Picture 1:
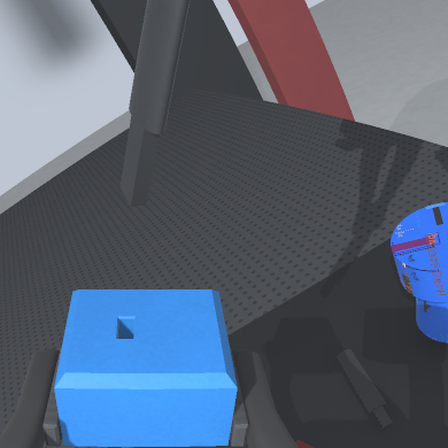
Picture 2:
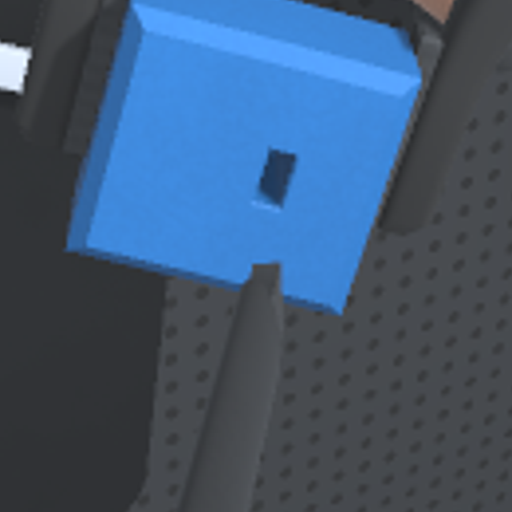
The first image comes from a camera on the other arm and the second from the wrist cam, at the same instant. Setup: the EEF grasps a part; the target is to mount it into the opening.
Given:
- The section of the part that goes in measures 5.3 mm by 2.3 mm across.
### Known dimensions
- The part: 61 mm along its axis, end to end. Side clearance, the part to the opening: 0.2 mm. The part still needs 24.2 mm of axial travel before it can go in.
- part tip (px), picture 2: (269, 292)
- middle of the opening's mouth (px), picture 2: (274, 180)
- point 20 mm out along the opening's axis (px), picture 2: (283, 272)
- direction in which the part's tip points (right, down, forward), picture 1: [-0.17, 0.74, 0.65]
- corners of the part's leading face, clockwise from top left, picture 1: (120, 187), (134, 186), (145, 205), (130, 206)
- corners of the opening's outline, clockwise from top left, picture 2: (269, 150), (296, 157), (279, 209), (253, 202)
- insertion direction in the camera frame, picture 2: [0.00, -0.51, 0.86]
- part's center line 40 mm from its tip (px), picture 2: (220, 484)
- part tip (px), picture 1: (132, 196)
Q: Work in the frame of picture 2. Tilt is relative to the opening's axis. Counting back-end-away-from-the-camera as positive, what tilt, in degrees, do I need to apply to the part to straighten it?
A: 10 degrees
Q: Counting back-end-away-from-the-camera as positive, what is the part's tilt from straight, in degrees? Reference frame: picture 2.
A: -10 degrees
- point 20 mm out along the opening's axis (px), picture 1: (123, 222)
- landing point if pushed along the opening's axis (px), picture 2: (260, 177)
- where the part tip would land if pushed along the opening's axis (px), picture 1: (134, 327)
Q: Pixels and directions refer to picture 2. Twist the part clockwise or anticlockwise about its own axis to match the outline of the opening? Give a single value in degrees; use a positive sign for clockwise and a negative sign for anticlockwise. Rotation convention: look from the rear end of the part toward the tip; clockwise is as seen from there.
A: 20
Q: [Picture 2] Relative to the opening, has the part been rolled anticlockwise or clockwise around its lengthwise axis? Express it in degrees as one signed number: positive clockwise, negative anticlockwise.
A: -20
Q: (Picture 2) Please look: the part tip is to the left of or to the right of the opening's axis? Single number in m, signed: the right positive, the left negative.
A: -0.0014
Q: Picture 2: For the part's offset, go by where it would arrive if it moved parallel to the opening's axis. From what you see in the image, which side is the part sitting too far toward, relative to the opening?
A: The left
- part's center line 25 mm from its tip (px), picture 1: (162, 30)
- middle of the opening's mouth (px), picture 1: (126, 327)
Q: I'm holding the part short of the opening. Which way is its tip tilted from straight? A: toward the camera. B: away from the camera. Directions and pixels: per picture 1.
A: B
